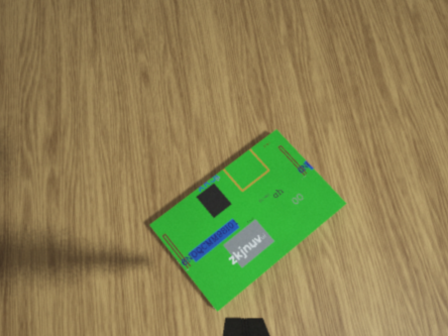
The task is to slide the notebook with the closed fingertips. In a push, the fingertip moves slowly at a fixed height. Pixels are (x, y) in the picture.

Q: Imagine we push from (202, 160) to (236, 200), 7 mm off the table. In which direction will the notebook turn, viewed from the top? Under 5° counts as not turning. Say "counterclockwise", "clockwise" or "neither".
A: neither
